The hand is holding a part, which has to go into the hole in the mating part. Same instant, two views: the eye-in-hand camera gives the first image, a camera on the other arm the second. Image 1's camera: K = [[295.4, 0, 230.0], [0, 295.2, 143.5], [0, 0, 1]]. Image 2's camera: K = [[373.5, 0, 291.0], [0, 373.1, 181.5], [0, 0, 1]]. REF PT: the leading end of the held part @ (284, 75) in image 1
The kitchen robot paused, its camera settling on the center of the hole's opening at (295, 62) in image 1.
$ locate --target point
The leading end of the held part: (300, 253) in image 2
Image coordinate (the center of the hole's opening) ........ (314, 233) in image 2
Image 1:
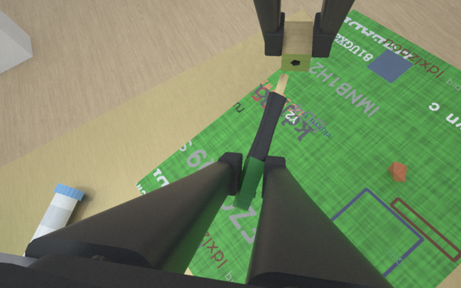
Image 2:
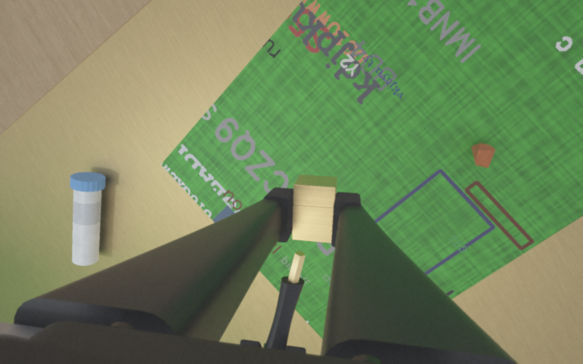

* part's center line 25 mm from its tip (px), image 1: (272, 112)
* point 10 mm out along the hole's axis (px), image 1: (294, 77)
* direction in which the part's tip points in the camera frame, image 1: [0.33, -0.89, 0.30]
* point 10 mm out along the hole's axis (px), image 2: (313, 253)
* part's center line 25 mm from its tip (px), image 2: (288, 299)
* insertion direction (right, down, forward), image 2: [0.02, -0.96, -0.28]
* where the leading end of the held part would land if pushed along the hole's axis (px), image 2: (300, 232)
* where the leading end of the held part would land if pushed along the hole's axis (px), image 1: (285, 61)

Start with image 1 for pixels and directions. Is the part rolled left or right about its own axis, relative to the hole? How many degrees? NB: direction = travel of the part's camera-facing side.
Can't tell exactly from this view: probably between 8.0° left and 38.0° right. A closer look or another angle would help.

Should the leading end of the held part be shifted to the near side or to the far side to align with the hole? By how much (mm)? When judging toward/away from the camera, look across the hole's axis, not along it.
1 mm to the far side

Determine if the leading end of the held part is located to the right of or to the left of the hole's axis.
left

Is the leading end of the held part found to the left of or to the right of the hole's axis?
left
